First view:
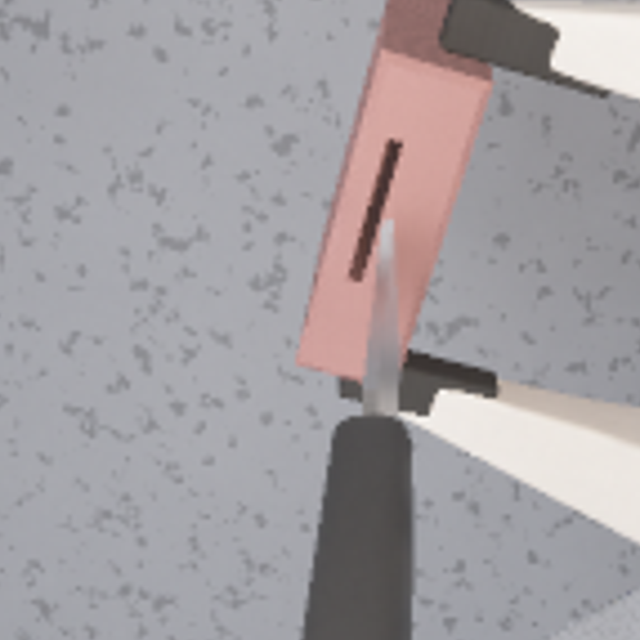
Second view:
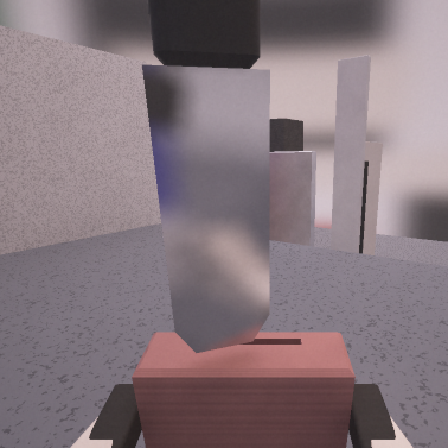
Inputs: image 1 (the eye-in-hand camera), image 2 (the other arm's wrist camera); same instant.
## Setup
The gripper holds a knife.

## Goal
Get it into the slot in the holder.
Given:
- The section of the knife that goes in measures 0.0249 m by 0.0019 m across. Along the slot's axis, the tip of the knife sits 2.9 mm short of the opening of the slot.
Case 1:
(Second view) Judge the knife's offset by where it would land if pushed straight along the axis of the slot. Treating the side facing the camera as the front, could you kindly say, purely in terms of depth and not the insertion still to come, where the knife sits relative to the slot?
In front of it
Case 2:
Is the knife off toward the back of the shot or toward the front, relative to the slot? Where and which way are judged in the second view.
Toward the front
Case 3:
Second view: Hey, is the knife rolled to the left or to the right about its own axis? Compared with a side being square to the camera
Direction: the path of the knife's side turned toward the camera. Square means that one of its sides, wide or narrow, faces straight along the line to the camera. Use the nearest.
Right
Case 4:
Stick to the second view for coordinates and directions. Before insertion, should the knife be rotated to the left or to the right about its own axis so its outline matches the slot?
Left
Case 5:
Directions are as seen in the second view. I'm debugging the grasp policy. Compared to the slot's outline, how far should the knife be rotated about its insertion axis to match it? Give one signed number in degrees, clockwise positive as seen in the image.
19°
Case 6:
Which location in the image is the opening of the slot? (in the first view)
[374, 212]
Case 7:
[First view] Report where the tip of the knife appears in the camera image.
[393, 274]
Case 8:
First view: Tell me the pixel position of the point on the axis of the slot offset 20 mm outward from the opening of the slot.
[368, 256]
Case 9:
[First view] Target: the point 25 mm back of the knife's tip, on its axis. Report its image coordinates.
[387, 336]
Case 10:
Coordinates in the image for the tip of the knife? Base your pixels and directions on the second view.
[224, 346]
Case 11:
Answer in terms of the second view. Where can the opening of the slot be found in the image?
[257, 341]
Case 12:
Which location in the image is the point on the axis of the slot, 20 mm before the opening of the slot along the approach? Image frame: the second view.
[256, 280]
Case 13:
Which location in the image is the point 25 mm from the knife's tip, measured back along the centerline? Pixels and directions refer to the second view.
[220, 262]
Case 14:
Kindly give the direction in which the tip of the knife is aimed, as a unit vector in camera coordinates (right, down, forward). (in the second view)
[0.00, 0.92, 0.38]
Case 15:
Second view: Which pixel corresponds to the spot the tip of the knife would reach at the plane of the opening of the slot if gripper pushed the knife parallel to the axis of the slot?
[225, 354]
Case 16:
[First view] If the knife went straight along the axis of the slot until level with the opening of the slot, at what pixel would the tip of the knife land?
[394, 267]
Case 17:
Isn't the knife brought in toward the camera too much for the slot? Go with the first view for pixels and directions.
No
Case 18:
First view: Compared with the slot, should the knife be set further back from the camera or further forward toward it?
Further forward
